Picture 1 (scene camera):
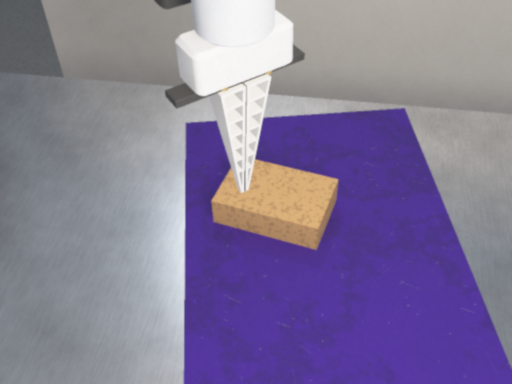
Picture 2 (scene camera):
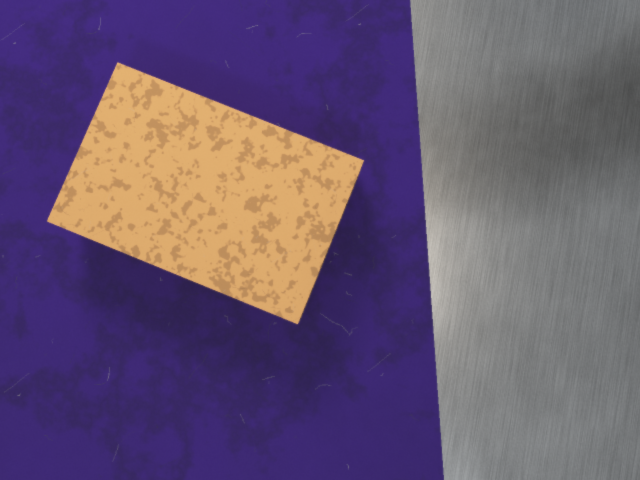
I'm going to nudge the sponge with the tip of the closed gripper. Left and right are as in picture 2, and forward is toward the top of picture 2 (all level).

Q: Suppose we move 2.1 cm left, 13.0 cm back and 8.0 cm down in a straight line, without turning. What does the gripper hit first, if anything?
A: Nothing
